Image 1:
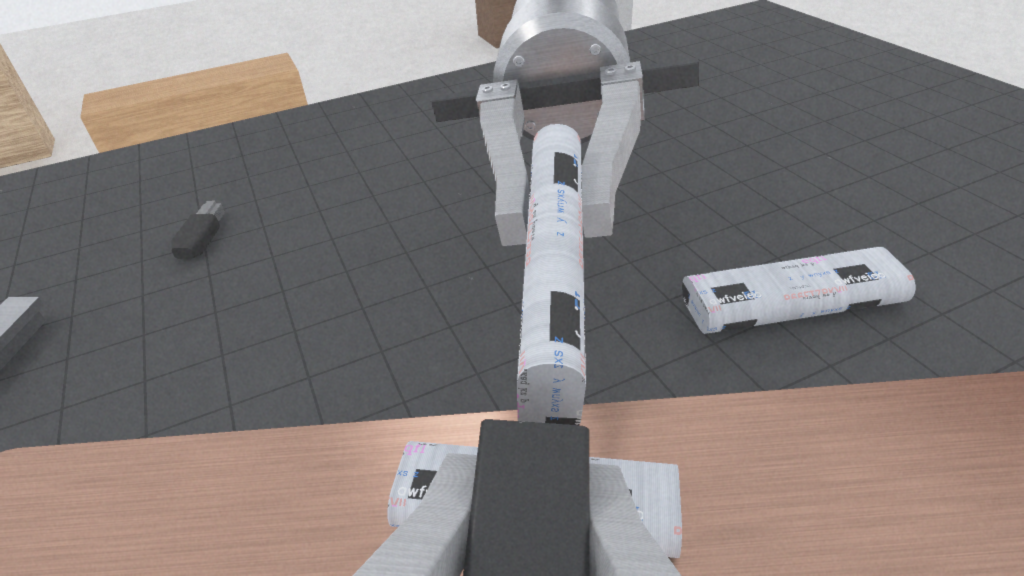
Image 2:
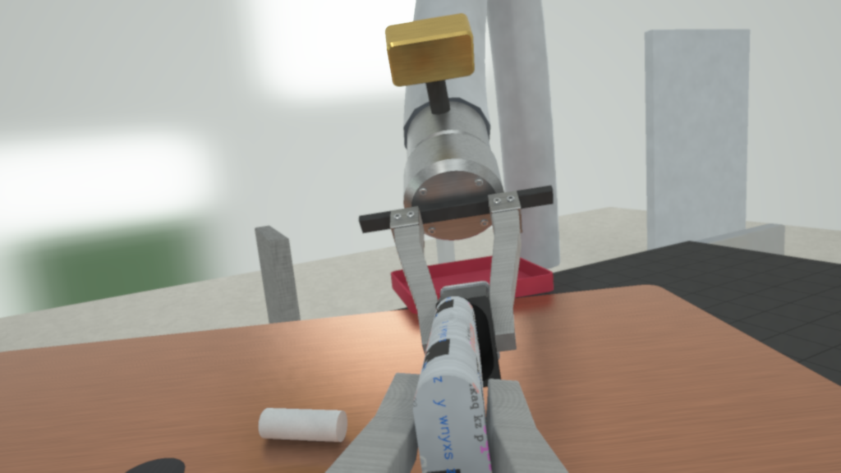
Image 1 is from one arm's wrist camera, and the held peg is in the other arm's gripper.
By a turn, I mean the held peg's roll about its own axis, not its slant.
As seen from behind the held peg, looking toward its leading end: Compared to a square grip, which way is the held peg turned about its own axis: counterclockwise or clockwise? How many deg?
counterclockwise, 11°
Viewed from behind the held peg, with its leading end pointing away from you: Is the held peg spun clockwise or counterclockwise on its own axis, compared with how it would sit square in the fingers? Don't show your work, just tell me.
counterclockwise
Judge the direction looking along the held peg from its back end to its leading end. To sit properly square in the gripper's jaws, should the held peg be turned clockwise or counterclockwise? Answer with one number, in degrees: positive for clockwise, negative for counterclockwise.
11
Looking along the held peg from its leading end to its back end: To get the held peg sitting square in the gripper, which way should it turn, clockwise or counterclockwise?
counterclockwise
